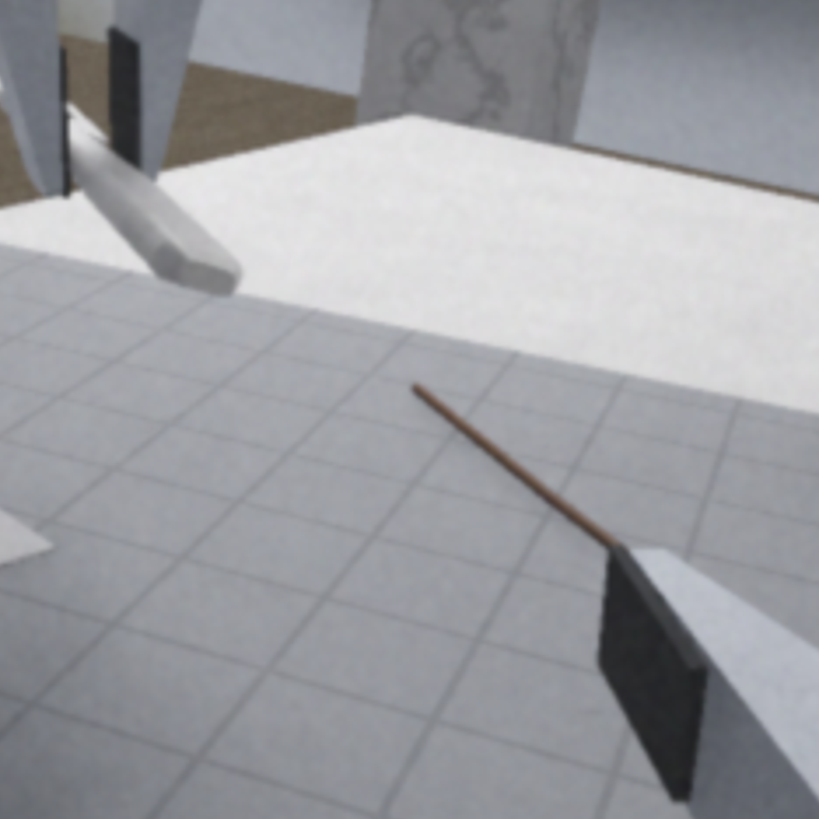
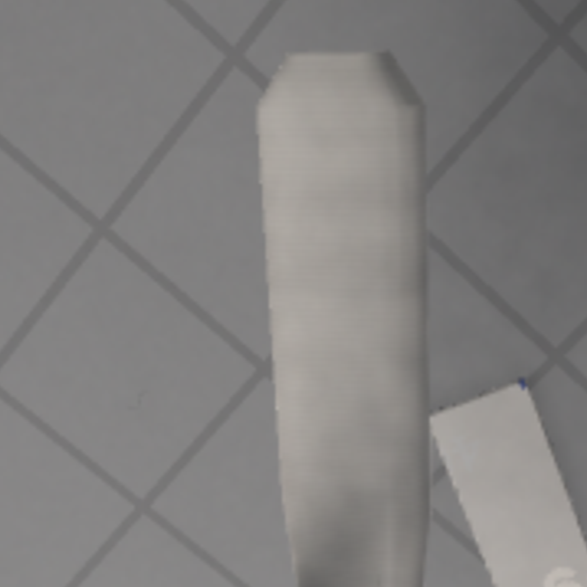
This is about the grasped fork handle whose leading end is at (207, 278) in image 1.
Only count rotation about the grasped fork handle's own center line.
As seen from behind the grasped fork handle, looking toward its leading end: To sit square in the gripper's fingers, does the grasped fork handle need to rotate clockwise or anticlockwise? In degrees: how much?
Clockwise, 23°
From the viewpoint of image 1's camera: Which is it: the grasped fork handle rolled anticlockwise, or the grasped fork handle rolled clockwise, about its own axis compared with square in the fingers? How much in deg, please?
Clockwise, 23°
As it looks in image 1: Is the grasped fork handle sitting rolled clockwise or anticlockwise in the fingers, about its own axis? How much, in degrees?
Clockwise, 23°
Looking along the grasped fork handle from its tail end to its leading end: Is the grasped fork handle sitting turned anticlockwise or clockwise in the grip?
Anticlockwise
